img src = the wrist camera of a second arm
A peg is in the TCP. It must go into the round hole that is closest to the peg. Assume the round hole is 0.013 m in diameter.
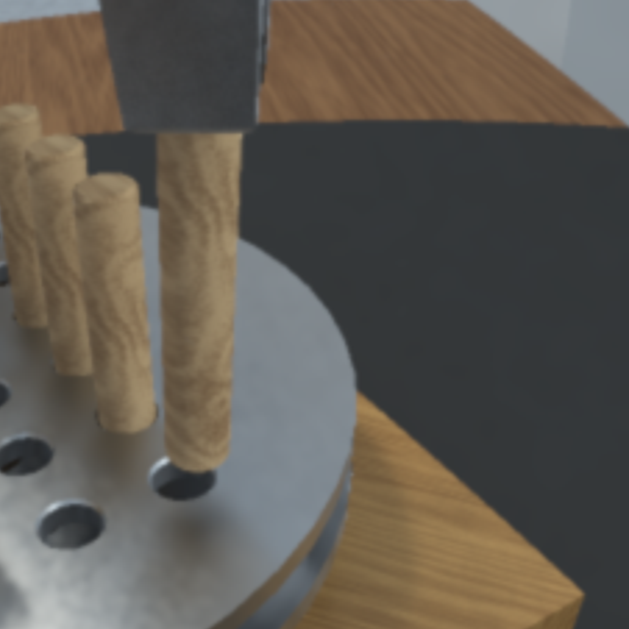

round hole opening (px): [182, 476]
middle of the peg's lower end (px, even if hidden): [197, 451]
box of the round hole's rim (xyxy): [151, 456, 214, 498]
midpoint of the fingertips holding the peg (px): [201, 100]
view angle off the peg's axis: 44 degrees
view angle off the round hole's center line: 48 degrees
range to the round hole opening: 20.7 cm
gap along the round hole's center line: 10 mm
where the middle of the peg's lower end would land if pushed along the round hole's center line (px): [199, 490]
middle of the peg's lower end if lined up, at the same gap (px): [180, 438]
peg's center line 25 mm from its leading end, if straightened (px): [191, 344]
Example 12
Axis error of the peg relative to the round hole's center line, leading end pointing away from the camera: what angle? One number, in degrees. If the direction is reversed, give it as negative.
+5
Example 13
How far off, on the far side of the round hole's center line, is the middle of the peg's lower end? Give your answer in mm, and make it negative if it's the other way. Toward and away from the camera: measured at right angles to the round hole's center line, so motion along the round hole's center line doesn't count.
-4
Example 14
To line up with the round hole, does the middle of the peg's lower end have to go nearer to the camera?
no
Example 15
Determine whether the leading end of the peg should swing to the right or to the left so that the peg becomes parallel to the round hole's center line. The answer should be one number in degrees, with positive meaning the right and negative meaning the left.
+2
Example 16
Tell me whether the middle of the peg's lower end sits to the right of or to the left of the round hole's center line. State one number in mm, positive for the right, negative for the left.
+3
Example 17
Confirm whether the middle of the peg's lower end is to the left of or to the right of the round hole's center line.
right
